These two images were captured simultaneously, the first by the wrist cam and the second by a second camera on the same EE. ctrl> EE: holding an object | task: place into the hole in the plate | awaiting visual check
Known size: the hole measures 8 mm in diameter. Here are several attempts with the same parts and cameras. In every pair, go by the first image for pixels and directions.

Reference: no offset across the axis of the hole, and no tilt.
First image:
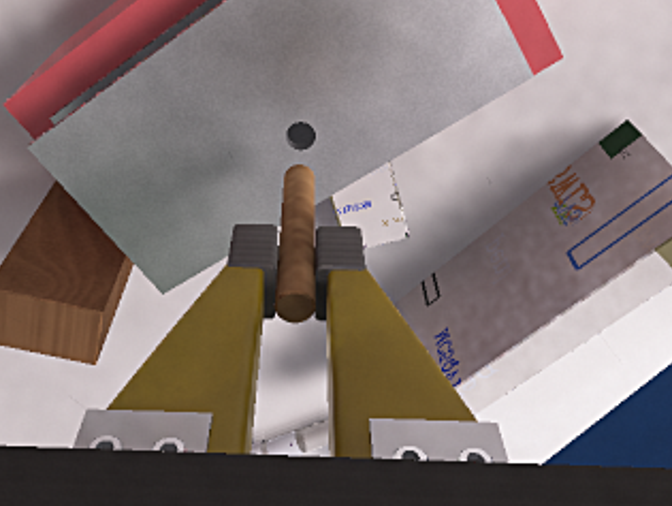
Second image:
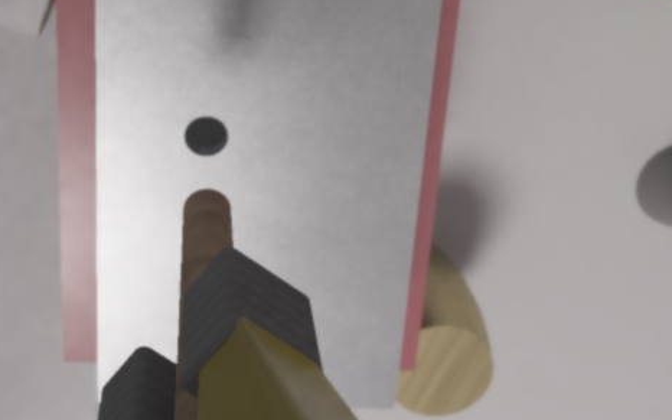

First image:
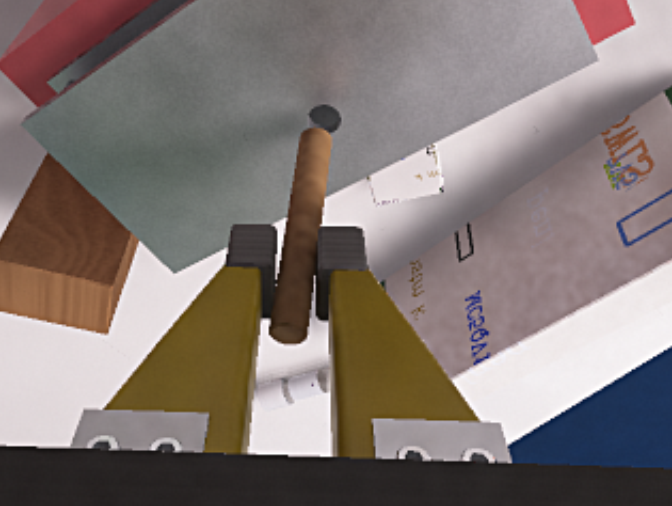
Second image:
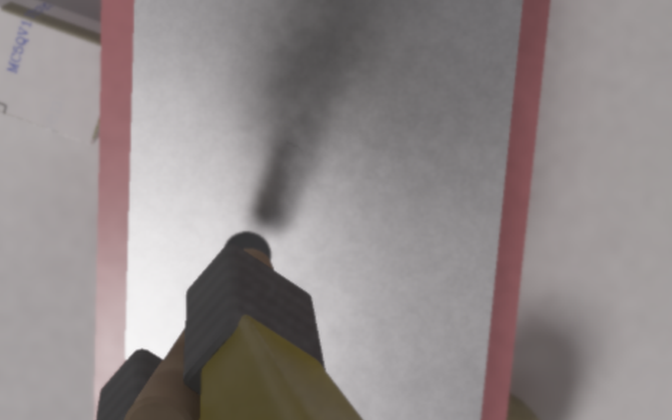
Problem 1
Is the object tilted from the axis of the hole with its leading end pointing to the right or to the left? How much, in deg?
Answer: 2° right
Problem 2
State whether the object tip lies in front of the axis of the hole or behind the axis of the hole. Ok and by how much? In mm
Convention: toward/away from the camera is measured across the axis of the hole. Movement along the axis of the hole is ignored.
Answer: 0.2 mm in front

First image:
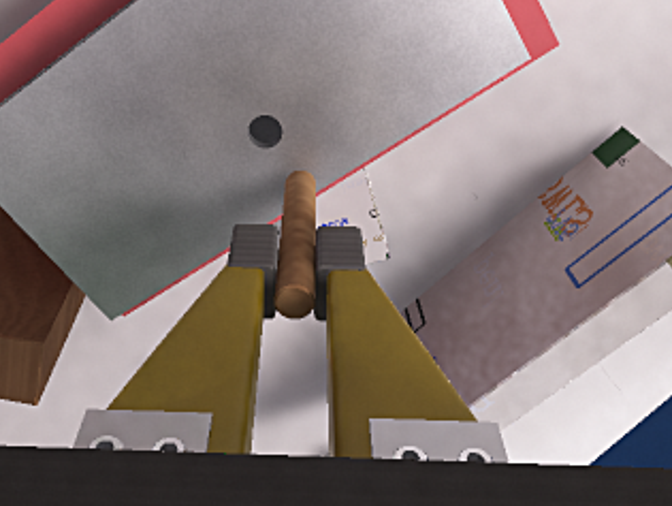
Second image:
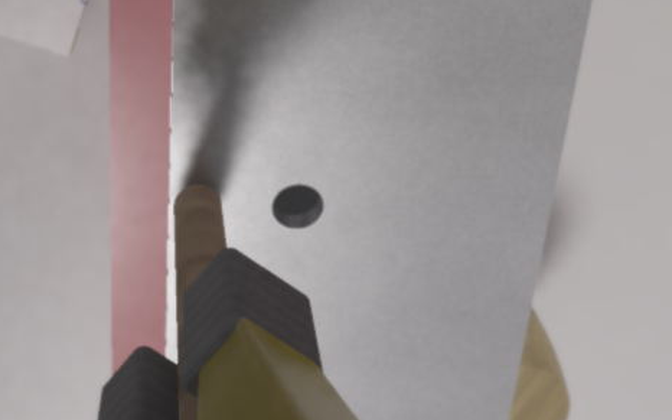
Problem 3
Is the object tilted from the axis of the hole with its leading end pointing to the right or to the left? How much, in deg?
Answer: 2° right
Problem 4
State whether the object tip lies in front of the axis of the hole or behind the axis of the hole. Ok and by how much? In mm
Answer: 12.8 mm behind

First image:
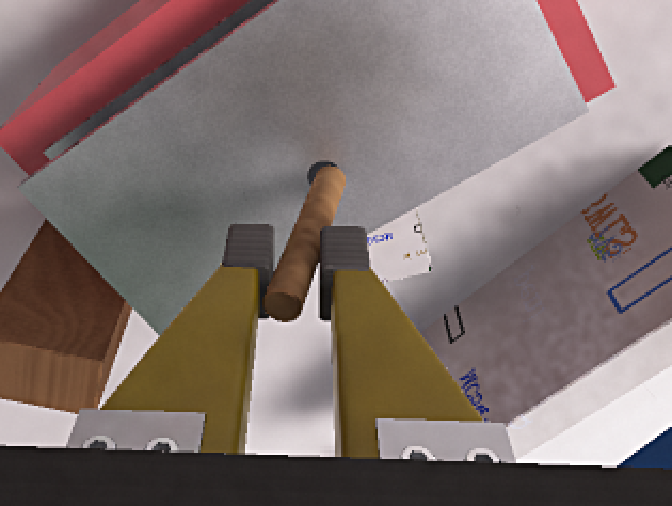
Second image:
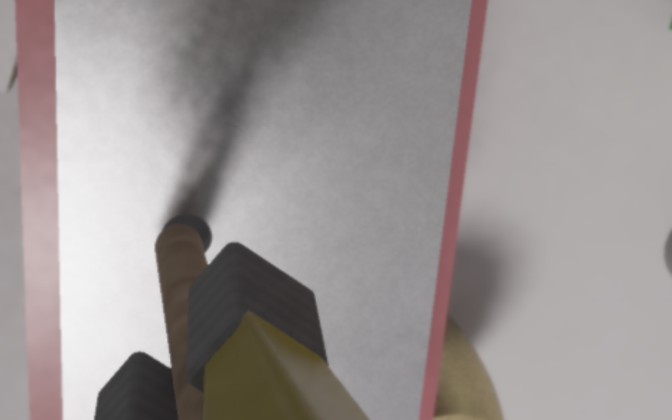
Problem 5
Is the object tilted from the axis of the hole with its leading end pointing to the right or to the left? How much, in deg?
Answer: 11° right
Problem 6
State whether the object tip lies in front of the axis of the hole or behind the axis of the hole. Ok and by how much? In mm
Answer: 0.6 mm behind

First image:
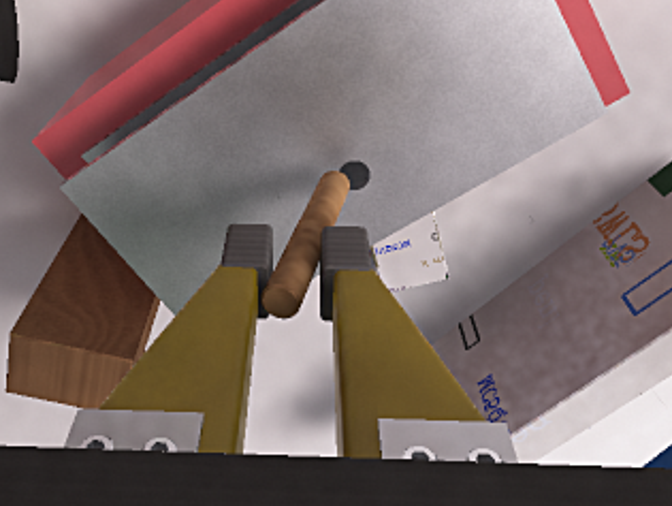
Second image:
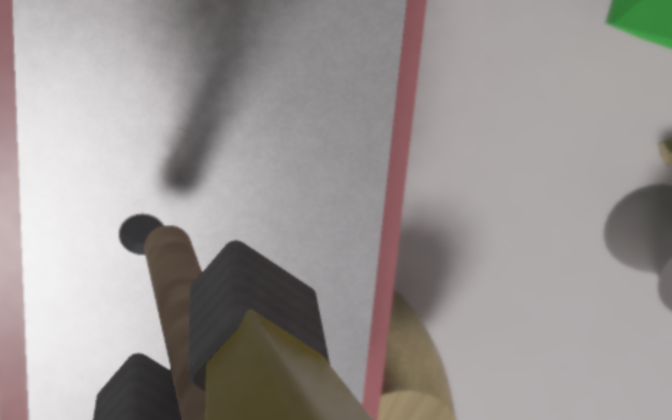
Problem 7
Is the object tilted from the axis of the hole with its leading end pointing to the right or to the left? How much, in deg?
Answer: 12° right
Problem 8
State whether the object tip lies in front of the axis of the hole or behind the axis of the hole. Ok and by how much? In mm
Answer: 2.1 mm in front
